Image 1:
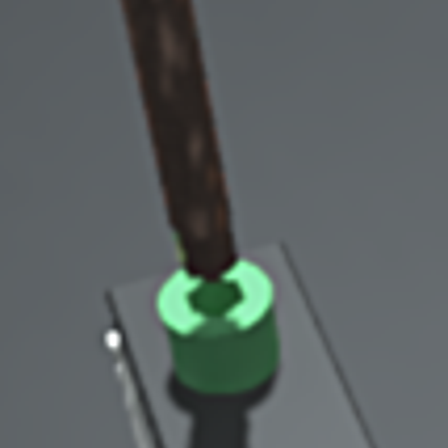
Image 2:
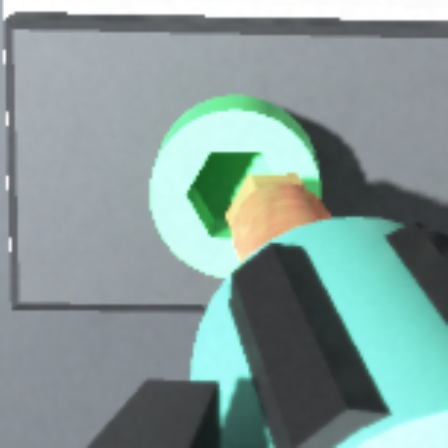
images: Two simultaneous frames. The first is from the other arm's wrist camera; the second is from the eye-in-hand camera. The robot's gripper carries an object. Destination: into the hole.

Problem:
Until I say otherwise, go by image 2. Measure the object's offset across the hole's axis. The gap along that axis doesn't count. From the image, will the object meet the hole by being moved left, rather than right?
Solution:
Yes
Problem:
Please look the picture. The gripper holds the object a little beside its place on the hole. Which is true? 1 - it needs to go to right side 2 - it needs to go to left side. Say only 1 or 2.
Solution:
2
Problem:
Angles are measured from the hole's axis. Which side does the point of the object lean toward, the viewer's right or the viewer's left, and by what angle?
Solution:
The viewer's left, 4.8°
